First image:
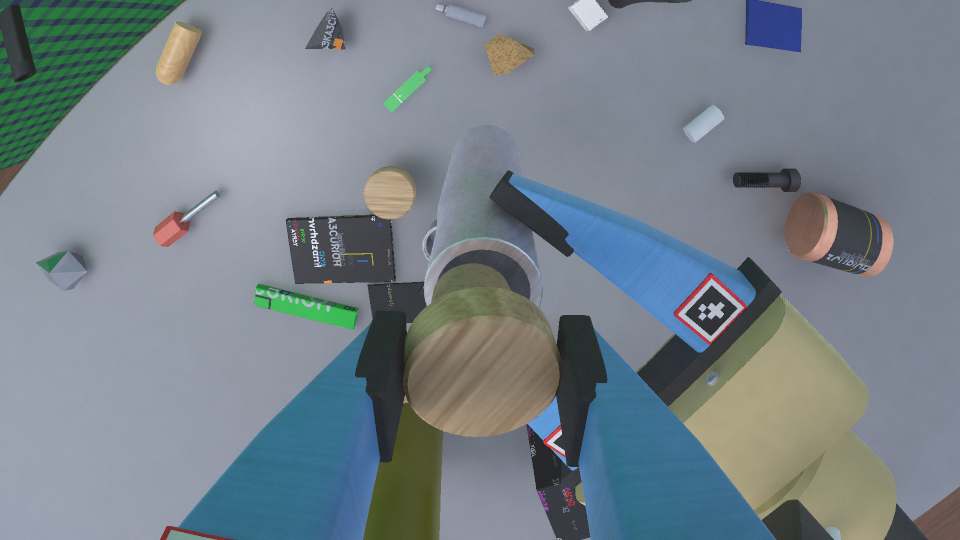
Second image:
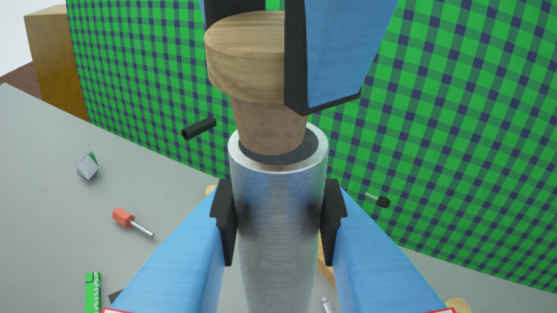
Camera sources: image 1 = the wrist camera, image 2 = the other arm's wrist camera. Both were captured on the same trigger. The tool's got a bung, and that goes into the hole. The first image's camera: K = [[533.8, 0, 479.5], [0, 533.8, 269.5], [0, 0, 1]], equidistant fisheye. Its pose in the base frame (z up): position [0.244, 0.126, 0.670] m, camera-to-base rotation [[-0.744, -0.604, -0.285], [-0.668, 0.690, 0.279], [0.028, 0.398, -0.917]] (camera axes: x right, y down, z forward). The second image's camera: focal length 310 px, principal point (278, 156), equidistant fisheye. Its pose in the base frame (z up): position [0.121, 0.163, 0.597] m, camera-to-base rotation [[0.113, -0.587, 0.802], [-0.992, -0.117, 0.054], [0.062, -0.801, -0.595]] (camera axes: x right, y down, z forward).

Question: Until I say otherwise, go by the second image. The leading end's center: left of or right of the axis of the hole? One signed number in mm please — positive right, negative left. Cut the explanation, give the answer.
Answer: -2
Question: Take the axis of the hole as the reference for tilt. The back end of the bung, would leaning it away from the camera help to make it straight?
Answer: Yes
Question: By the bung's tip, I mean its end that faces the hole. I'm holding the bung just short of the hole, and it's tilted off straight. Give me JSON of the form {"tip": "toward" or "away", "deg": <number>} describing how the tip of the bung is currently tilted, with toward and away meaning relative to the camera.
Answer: {"tip": "away", "deg": 7.1}
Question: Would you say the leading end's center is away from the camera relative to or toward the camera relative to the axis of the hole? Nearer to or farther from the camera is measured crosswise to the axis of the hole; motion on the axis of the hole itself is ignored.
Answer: away
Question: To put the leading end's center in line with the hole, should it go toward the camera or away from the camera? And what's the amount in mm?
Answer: 2 mm toward
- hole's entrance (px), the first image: (483, 293)
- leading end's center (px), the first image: (471, 297)
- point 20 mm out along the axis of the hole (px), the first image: (482, 334)
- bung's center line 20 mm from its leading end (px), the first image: (478, 344)
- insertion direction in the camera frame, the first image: [0.02, -0.44, 0.90]
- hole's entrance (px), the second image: (278, 140)
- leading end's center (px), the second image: (271, 133)
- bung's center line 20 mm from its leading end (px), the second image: (271, 76)
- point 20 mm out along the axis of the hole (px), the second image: (278, 80)
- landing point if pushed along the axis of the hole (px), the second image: (271, 137)
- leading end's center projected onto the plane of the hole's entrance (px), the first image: (471, 294)
